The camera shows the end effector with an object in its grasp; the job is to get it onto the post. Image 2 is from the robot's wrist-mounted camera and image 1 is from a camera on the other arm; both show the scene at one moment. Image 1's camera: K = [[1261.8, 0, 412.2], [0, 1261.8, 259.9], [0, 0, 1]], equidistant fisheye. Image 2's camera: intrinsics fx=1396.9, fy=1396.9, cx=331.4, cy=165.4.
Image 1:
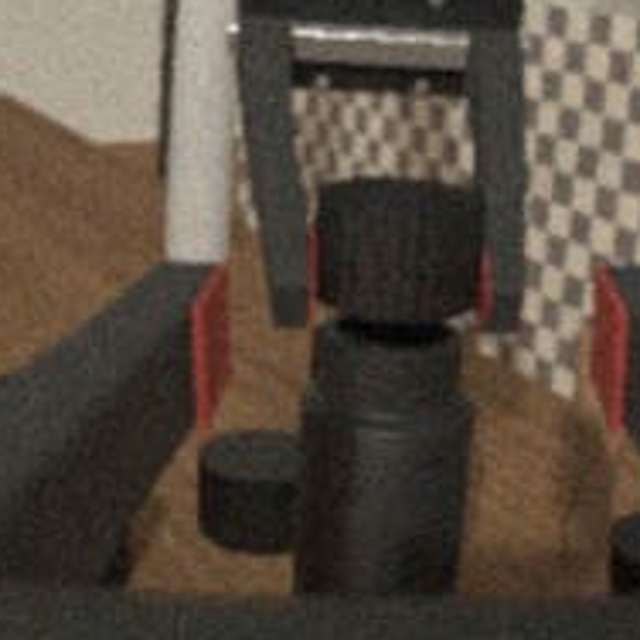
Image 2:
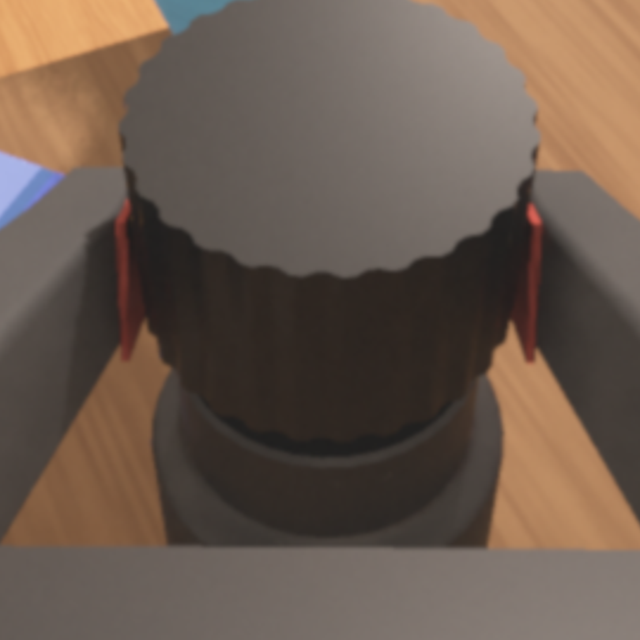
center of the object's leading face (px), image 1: [394, 296]
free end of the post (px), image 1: [392, 329]
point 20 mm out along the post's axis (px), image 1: [397, 259]
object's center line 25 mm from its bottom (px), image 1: [401, 207]
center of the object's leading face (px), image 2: [328, 284]
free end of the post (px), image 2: [328, 330]
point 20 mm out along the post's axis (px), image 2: [329, 226]
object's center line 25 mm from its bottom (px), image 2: [329, 140]
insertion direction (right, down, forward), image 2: [-0.01, 0.70, 0.71]
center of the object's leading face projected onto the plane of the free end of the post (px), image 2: [328, 331]
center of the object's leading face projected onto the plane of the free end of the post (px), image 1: [392, 329]
